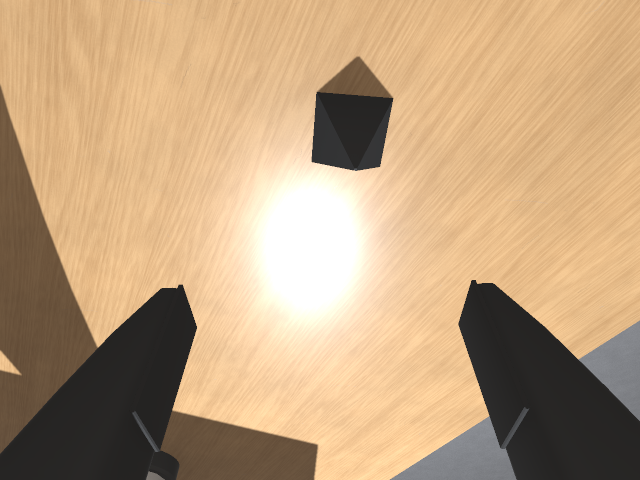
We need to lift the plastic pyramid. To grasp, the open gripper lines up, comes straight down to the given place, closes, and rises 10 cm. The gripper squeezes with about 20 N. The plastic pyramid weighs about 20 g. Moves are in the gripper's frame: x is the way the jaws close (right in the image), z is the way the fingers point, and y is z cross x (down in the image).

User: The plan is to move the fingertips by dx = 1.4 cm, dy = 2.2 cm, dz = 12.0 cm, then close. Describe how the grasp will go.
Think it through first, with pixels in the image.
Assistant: Open fingertips: [289, 153] and [416, 151]
Their height above the table: 2.3 cm
Way in: clear.
The fingers overlap it by 1.9 cm from their tips.
Width at the pads: 1.9 cm
Once gripped, the pads press on it about 25° from head-on.
Weight: about 20 g
Center of mass: [351, 140], 0.1 cm horizontally from the middle of where it's gripped
The pads can hold that.
Answer: It's held firmly, and lifts cleanly.

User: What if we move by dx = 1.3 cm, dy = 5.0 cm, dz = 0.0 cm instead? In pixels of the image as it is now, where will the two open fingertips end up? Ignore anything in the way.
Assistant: [268, 413] and [473, 411]

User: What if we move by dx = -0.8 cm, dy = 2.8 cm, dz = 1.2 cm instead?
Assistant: [194, 338] and [405, 335]
